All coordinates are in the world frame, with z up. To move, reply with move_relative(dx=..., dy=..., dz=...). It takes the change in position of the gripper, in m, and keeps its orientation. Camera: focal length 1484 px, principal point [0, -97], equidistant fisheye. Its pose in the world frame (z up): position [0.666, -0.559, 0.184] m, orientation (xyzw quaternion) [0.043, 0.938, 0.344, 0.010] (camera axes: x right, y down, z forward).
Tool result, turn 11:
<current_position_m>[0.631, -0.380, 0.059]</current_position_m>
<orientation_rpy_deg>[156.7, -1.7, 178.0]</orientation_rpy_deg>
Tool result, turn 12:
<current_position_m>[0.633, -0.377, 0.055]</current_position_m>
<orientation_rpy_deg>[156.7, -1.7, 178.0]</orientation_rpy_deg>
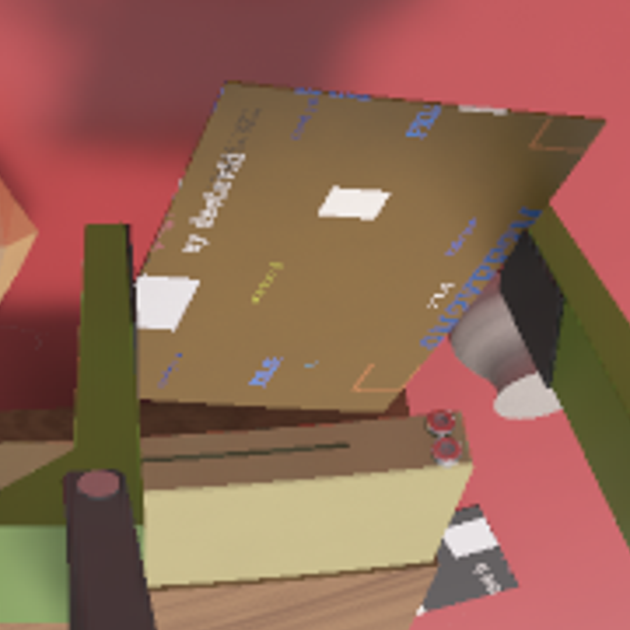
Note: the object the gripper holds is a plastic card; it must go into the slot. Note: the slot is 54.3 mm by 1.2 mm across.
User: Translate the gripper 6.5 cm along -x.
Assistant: move_relative(dx=-0.065, dy=0.000, dz=0.000)
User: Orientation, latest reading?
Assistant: [156.7, -1.7, 178.0]
